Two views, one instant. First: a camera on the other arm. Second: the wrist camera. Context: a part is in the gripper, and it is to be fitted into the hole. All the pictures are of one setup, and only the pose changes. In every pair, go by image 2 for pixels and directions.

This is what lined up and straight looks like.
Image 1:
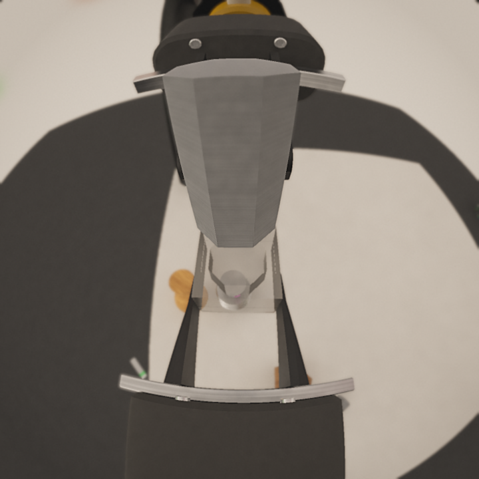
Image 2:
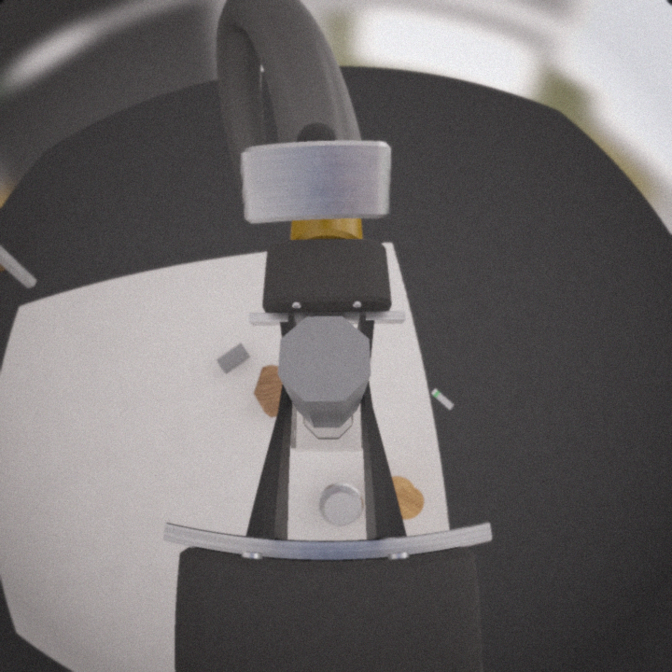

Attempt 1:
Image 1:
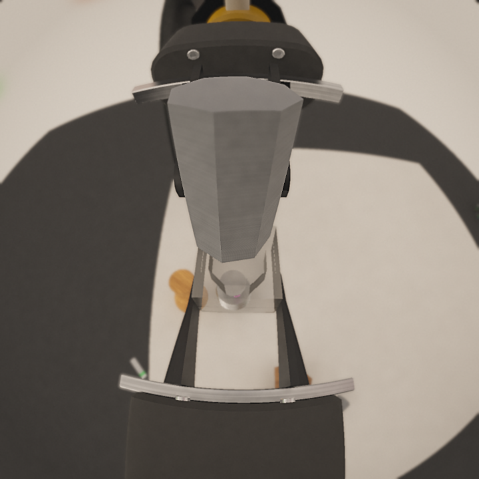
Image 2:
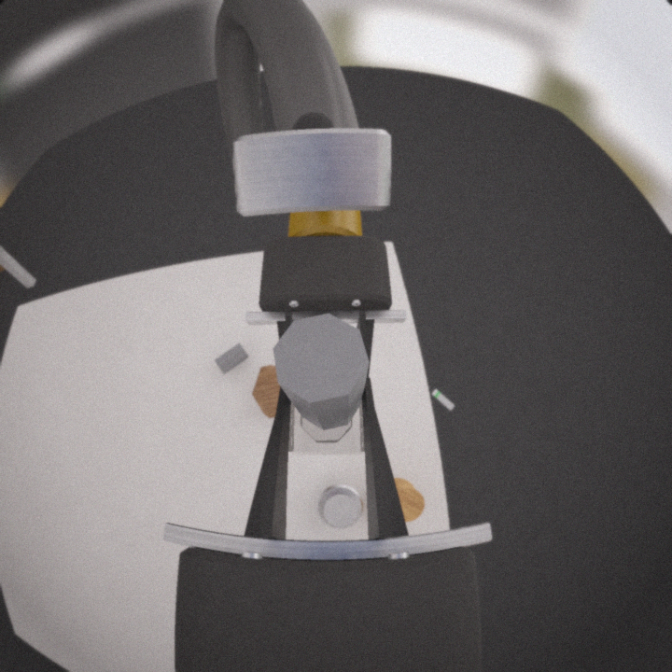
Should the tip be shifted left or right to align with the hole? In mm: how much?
Left, 2 mm
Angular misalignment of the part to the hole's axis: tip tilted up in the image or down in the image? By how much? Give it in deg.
Down, 1°
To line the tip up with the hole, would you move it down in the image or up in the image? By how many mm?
Down, 2 mm
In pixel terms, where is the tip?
(329, 399)

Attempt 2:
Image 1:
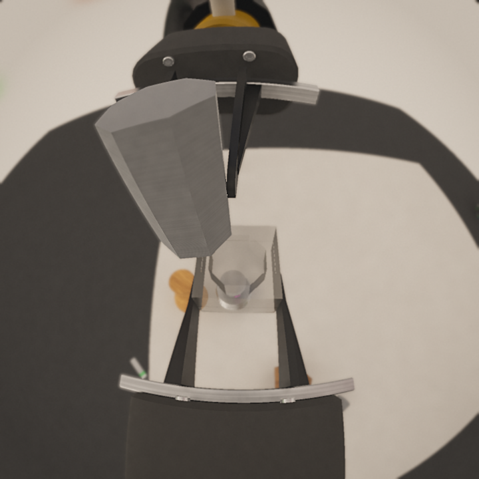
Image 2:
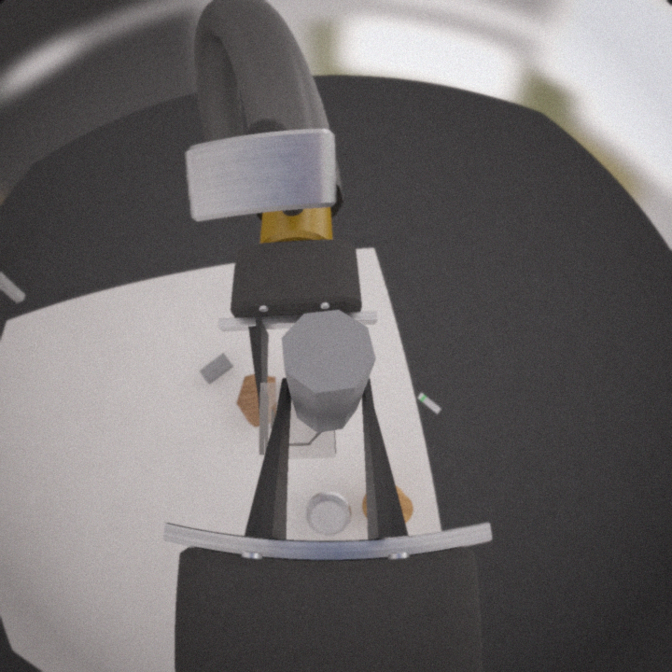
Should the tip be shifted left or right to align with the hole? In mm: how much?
Left, 14 mm
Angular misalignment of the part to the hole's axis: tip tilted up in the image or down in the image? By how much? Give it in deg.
Down, 3°
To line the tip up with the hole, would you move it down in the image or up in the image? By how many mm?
Down, 1 mm
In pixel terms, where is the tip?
(325, 402)

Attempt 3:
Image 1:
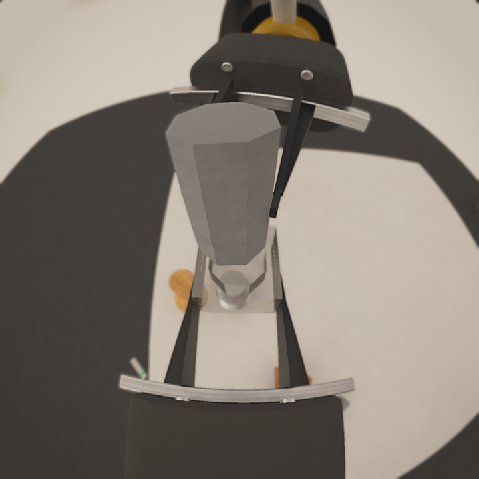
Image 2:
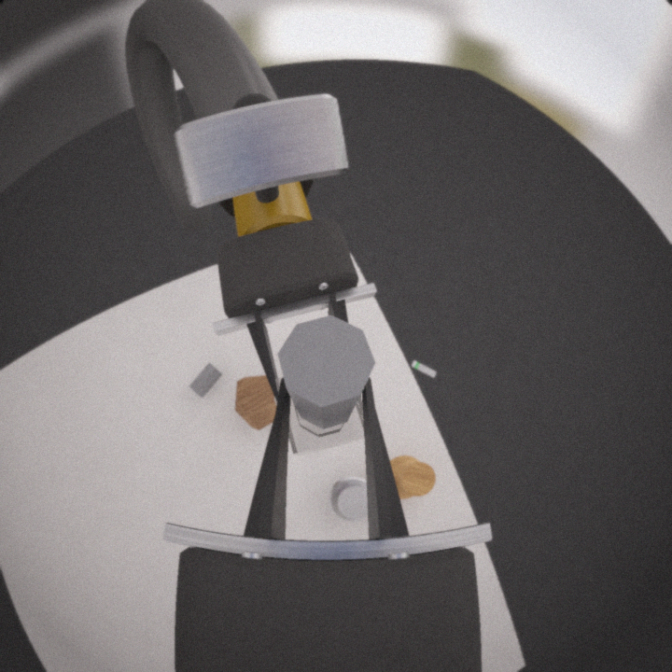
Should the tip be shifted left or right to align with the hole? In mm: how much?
Left, 2 mm
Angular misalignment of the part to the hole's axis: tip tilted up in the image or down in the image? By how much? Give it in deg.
Up, 1°
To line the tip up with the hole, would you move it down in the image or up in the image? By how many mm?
0 mm
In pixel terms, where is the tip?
(326, 397)
